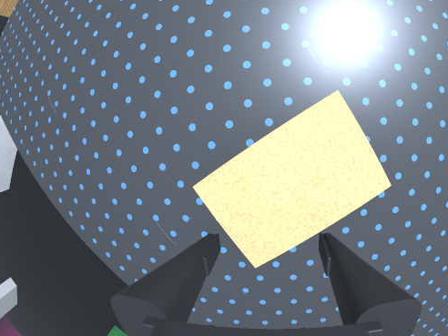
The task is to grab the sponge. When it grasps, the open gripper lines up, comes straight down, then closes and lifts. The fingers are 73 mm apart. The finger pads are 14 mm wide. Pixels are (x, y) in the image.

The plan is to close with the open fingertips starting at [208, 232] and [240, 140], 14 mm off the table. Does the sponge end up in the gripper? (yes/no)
no
